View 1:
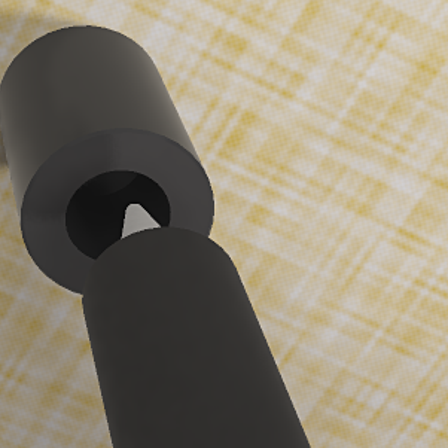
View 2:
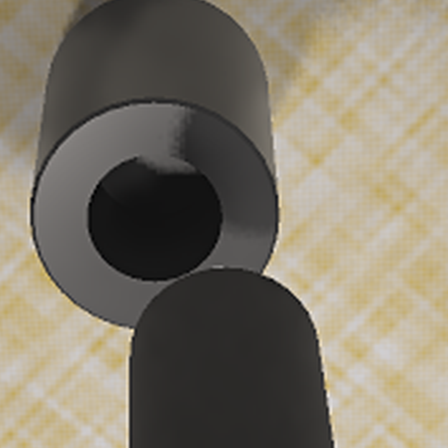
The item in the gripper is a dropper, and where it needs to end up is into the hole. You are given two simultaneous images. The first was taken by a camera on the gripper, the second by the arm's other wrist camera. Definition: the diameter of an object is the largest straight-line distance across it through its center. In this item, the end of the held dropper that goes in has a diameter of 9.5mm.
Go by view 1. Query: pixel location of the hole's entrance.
(117, 217)

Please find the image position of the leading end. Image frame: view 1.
(134, 210)

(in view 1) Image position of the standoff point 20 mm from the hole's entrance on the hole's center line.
(148, 310)

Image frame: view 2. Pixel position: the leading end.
(219, 275)

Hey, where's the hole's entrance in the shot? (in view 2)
(154, 219)

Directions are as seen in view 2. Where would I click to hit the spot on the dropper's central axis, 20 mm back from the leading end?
(225, 367)

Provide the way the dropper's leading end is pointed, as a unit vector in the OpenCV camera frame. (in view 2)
[0.00, -0.50, 0.86]

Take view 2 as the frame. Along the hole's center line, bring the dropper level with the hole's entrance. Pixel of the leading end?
(217, 234)

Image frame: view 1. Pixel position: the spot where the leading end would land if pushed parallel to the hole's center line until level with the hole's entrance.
(120, 171)

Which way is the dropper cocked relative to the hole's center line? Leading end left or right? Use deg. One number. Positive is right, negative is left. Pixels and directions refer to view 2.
-1

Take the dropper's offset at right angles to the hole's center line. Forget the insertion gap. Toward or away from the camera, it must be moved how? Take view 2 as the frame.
Toward the camera

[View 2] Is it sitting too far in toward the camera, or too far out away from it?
Too far out away from it

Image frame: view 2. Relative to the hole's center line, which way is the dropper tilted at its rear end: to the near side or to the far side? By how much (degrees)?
1 degree to the near side

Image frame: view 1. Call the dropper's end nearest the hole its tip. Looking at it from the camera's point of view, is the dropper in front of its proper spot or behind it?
front

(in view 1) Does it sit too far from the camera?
No.
